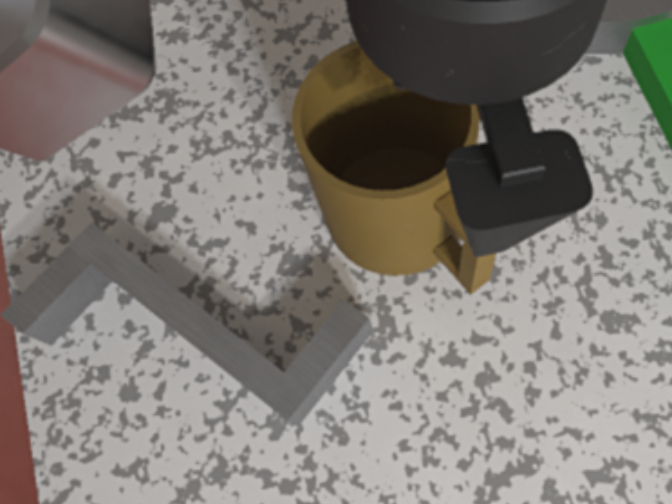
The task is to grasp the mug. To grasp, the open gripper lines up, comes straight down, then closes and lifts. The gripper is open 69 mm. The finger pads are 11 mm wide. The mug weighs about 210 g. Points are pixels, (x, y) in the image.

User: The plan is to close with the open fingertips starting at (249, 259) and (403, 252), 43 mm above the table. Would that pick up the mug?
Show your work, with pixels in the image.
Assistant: Way in: a finger hits the mug at (403, 195).
Answer: No.
